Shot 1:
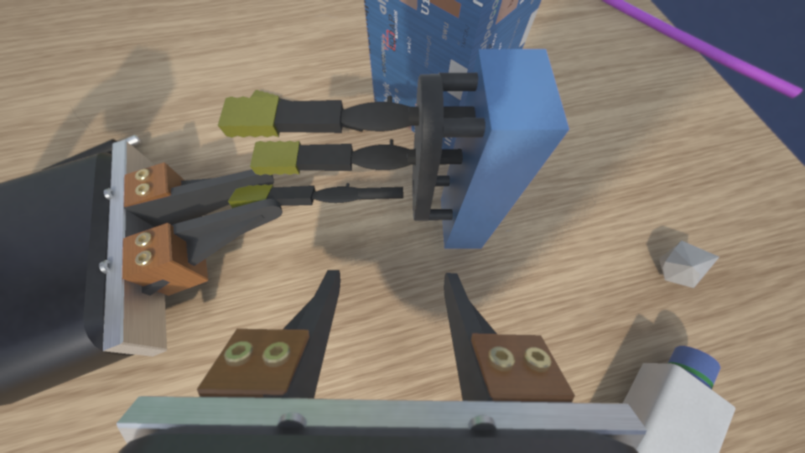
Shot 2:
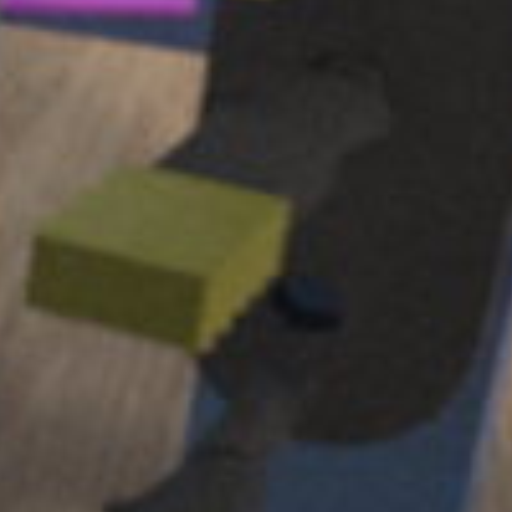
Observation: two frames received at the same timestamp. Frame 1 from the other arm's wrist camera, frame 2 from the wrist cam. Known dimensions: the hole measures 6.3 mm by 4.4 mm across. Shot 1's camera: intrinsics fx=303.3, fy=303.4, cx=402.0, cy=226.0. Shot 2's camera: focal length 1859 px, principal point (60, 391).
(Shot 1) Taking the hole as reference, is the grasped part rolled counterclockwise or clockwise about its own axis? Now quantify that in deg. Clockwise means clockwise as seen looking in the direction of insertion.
counterclockwise, 22.8 degrees
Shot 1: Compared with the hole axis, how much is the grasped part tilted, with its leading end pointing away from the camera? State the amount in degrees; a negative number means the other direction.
-0.9
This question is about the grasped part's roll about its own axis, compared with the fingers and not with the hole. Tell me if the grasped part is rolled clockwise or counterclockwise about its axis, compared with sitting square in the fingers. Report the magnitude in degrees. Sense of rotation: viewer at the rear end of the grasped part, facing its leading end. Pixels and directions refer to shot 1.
counterclockwise, 18.2 degrees
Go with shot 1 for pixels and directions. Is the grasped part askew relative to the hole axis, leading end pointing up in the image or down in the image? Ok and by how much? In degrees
up, 1.3 degrees
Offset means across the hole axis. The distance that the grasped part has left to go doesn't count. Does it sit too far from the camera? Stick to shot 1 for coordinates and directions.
Yes.
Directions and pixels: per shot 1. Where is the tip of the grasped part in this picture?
(403, 192)
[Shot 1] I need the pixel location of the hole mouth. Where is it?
(413, 185)
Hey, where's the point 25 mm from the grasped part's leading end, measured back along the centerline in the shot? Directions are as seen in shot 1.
(346, 194)
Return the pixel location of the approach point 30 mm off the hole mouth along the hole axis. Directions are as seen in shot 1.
(342, 186)
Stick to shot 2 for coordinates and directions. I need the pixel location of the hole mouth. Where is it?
(305, 307)
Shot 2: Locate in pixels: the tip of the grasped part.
(283, 378)
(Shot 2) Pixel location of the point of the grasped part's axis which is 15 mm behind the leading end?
(236, 447)
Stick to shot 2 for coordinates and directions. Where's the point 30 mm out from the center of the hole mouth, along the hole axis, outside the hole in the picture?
(203, 432)
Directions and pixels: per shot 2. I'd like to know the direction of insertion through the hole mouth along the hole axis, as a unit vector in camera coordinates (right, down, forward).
[0.36, -0.35, 0.86]
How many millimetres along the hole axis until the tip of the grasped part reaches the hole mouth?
4.2 mm
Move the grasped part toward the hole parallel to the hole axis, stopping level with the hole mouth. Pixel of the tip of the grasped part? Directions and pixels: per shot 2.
(296, 362)
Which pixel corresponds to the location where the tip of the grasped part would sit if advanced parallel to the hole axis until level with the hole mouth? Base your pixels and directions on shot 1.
(413, 192)
